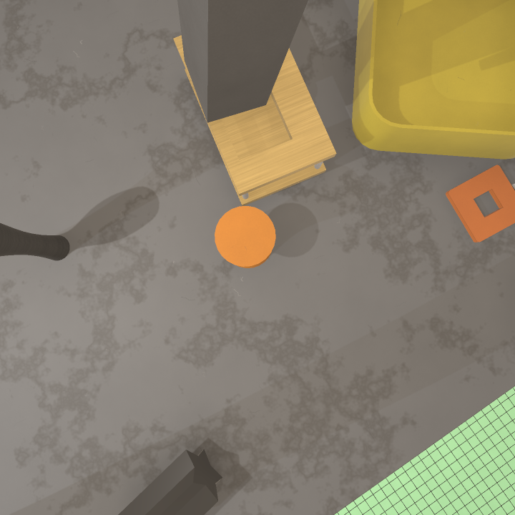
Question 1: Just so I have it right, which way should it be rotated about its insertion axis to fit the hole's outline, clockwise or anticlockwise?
Anticlockwise
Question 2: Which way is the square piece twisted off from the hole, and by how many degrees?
Clockwise, 2°
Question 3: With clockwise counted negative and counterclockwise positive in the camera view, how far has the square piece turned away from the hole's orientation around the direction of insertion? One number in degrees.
-2°
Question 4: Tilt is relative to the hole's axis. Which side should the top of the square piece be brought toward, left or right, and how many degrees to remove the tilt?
Left, 10°
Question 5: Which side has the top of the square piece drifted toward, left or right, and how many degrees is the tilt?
Right, 10°
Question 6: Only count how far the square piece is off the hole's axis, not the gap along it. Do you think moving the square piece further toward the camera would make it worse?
No
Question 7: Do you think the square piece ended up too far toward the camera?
No
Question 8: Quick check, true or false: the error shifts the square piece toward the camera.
False
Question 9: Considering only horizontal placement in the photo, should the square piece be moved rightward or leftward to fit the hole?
It should be moved rightward.
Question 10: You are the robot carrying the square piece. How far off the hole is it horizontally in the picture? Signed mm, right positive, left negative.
-16 mm
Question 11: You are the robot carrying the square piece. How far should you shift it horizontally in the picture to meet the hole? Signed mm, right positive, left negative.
+16 mm
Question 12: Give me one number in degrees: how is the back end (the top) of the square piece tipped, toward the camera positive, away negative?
+5°
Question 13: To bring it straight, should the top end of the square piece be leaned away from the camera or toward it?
Lean it 5 degrees away from the camera.
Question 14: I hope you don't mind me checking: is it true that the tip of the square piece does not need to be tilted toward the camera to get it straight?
No
